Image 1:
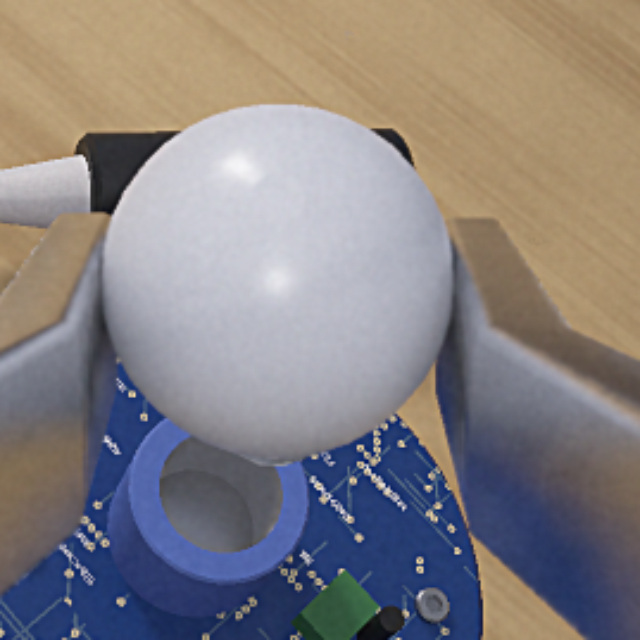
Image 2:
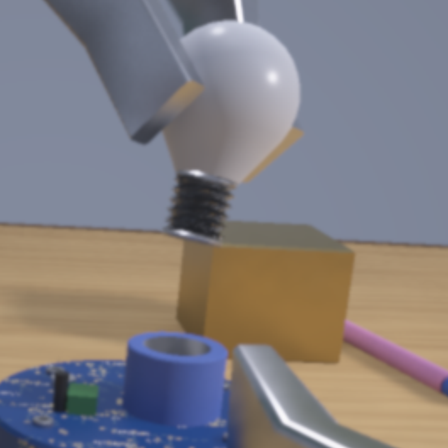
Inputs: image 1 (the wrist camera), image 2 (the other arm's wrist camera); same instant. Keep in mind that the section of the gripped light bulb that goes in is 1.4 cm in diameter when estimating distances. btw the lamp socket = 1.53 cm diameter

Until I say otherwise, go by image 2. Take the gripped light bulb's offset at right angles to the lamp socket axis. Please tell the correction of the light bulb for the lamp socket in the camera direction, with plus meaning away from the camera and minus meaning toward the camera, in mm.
+0.7 mm
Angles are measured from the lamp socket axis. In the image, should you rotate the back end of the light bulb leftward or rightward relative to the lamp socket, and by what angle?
Leftward, 8°
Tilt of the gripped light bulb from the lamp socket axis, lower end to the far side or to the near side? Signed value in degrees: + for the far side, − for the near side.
-14
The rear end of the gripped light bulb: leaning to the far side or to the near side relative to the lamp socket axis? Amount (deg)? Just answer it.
14° to the far side
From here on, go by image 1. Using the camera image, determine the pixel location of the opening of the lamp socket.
(221, 490)
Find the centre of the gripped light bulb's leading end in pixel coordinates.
(276, 405)
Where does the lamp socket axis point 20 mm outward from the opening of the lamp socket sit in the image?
(265, 428)
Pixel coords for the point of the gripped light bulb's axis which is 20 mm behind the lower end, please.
(276, 332)
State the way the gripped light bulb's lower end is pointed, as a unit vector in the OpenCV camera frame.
[-0.01, 0.48, 0.88]
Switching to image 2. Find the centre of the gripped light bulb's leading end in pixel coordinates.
(191, 240)
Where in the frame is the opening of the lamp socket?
(177, 345)
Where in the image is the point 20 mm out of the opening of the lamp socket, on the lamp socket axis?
(186, 258)
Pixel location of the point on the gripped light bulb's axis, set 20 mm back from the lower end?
(212, 150)
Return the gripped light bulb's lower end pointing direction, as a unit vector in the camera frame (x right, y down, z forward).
[-0.23, 0.97, 0.06]
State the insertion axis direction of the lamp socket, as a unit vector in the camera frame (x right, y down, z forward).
[-0.06, 0.96, 0.27]
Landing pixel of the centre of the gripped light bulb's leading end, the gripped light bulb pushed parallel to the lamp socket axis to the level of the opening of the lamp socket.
(180, 347)
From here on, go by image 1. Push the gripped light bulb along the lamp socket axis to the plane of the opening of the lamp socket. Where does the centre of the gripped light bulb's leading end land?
(222, 482)
